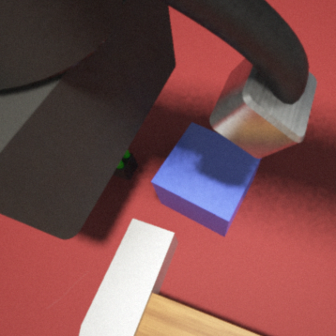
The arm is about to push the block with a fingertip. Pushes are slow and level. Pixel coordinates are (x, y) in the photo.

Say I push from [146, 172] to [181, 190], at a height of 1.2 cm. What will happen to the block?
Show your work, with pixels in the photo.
In the photo, it goes mostly right.
The center of mass is at [208, 180].
The push's line passes below the center of mass.
Pushing right, below the center of mass, turns it counterclockwise.
Answer: It slides, and turns counterclockwise by about 20° (seen from above).
